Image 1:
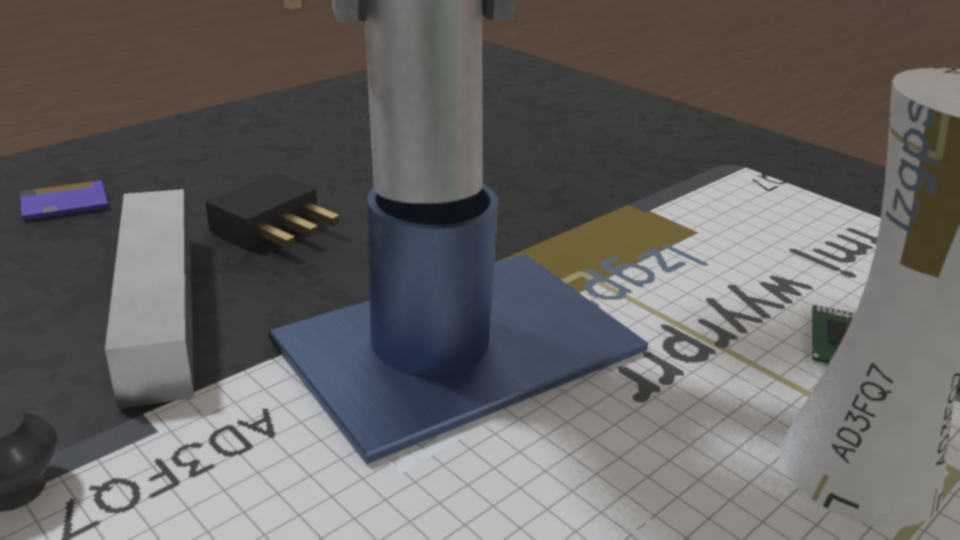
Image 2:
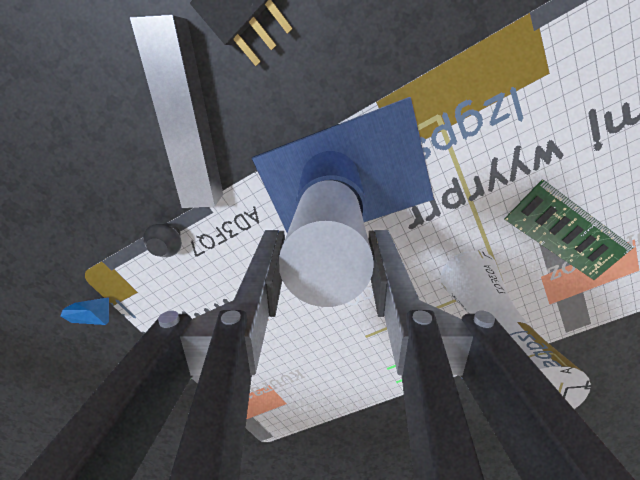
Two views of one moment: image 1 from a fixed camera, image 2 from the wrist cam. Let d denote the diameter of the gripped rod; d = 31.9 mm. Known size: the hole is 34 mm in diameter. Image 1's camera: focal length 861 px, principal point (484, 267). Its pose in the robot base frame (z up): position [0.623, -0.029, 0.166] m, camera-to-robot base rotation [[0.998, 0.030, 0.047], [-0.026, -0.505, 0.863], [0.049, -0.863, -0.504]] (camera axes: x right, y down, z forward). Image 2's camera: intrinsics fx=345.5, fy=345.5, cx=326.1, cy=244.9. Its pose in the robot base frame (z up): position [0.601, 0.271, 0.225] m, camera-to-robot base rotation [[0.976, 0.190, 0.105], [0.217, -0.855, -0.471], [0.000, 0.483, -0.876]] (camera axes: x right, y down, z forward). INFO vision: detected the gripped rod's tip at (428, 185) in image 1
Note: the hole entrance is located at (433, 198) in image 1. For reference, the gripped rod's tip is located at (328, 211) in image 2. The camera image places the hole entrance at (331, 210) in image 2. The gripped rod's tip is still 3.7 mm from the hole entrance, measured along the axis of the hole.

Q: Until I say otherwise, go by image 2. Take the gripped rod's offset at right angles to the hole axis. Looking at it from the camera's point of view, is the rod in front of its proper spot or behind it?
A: front
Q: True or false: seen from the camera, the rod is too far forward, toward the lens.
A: True
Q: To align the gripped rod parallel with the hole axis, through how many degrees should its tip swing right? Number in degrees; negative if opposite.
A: -1
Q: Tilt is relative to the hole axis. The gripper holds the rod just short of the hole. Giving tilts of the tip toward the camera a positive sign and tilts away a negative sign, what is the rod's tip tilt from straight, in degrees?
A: -8°
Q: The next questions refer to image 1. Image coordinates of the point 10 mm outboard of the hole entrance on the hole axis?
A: (433, 167)
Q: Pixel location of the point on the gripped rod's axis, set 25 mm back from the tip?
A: (426, 100)
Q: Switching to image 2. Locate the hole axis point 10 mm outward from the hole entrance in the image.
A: (331, 218)
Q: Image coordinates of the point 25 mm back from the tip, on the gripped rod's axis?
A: (328, 226)
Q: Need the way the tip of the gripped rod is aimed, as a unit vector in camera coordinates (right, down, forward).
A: [0.02, -0.36, 0.93]
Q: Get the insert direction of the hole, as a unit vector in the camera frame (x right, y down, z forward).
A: [0.00, -0.48, 0.88]
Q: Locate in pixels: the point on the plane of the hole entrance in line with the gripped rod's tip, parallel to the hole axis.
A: (328, 208)
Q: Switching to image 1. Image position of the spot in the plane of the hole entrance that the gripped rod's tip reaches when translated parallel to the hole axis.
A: (428, 196)
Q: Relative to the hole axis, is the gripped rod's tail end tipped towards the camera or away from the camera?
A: away
